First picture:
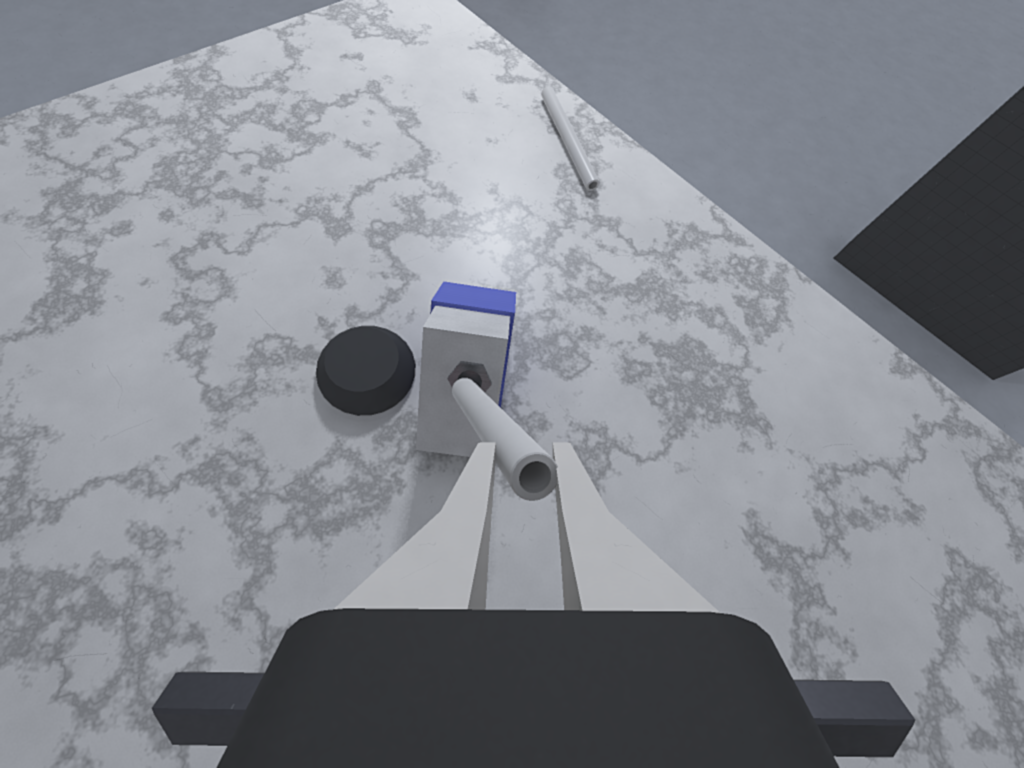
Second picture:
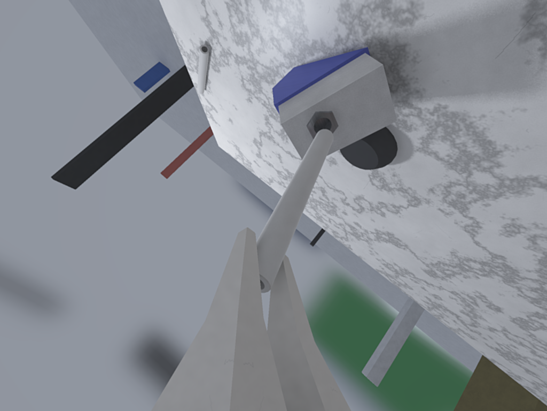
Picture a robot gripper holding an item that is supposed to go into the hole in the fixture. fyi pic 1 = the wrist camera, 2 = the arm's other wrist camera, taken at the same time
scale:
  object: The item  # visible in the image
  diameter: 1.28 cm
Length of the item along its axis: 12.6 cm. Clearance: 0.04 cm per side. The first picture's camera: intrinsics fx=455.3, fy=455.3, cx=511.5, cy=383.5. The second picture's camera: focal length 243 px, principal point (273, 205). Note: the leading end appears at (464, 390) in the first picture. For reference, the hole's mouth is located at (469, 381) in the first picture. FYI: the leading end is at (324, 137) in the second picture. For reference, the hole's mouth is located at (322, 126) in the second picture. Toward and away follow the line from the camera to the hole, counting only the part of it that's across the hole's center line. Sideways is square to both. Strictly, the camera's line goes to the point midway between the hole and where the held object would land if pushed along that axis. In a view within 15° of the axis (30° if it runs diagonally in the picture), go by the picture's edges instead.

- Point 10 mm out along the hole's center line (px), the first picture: (467, 390)
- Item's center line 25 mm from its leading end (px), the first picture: (471, 399)
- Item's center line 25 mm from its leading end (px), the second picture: (317, 153)
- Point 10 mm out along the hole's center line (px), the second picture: (325, 132)
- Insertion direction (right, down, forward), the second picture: [-0.04, -0.67, 0.74]
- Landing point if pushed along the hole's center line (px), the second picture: (321, 129)
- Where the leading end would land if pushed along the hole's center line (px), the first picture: (467, 378)
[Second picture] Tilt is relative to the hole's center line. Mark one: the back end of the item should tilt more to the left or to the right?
right
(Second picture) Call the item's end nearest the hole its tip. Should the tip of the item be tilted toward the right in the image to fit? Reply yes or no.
no
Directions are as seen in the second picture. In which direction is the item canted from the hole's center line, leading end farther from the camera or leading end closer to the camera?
Farther
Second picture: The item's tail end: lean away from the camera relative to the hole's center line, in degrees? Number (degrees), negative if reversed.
-12
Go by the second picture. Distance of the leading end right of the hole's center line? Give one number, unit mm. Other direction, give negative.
-1.8
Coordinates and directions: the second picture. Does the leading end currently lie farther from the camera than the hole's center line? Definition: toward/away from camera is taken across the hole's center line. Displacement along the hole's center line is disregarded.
Yes
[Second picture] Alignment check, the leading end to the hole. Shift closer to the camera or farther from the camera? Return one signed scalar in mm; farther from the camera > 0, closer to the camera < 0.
-1.4
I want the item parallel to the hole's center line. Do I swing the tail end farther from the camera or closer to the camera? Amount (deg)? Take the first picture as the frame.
20° farther
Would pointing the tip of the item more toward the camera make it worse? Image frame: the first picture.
No
